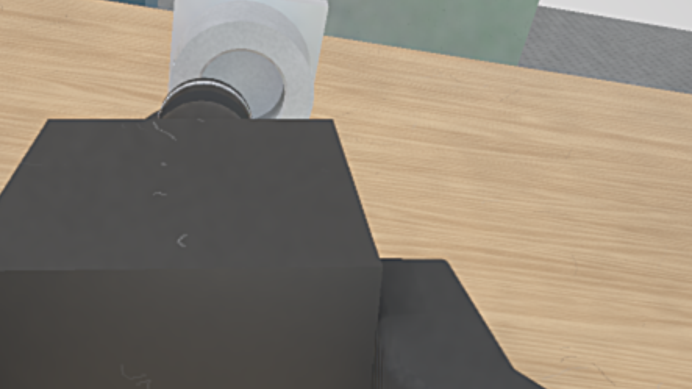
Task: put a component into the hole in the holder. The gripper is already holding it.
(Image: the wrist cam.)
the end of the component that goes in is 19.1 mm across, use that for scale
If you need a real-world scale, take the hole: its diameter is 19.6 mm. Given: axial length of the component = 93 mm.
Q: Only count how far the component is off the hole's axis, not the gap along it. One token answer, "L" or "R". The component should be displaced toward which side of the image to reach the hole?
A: R
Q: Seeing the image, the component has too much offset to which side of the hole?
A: The left
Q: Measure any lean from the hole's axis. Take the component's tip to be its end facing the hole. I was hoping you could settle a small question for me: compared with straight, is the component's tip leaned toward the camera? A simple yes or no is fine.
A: No
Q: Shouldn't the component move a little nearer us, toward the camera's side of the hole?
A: No
